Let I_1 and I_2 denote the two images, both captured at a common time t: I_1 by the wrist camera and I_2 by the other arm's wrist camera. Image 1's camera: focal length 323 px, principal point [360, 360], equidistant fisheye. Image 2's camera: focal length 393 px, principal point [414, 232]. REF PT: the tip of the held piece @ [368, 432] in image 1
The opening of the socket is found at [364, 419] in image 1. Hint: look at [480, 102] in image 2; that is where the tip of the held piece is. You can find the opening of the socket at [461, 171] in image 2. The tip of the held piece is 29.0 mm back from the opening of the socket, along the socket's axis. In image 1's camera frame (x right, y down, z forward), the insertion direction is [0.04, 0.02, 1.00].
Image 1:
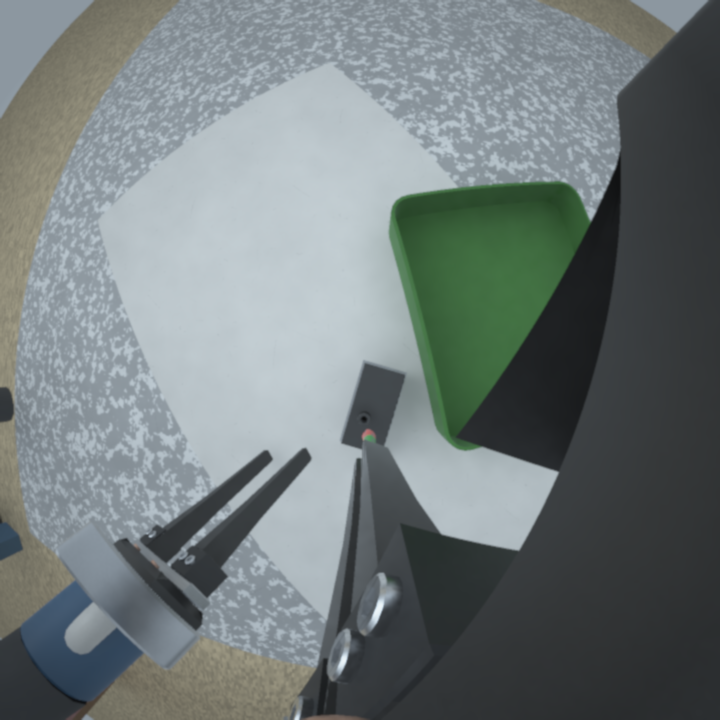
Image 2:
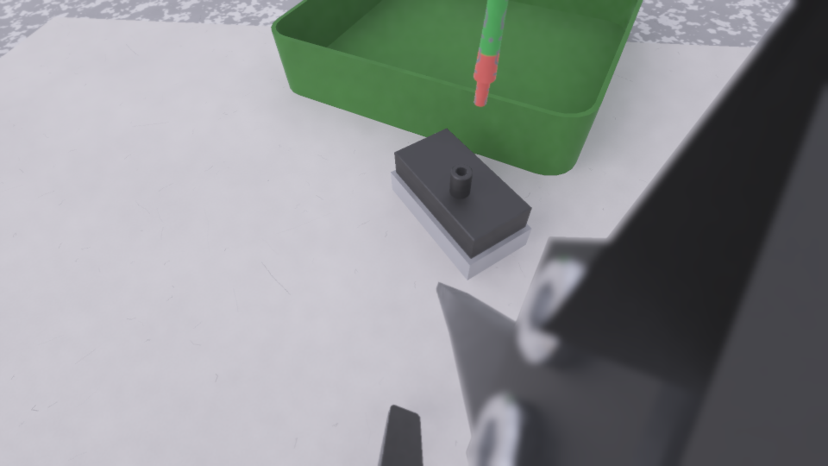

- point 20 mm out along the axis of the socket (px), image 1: [363, 425]
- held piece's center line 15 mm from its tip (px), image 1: [369, 439]
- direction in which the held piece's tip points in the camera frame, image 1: [0.00, 0.00, 1.00]
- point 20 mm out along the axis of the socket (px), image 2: [466, 128]
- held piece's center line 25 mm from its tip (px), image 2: [494, 20]
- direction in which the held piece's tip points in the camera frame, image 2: [-0.01, 0.59, 0.81]
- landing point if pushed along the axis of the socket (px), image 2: [471, 169]
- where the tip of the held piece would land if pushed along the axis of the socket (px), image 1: [369, 423]
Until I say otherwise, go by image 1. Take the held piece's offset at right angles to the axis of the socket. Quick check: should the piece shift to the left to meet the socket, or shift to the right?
It should shift to the left.
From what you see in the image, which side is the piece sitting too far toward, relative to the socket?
The right
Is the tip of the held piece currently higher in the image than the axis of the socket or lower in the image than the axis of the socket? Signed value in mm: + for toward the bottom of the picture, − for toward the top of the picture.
2.2
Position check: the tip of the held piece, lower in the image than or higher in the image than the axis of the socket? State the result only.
lower
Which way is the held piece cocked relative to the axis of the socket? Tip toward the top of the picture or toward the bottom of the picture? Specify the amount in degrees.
up, 1°
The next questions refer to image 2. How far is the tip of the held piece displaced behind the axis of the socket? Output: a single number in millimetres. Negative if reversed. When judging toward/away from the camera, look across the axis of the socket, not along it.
1.5
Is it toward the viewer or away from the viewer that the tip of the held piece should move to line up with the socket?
toward
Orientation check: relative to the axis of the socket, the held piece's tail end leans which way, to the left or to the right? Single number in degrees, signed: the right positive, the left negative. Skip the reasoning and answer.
2
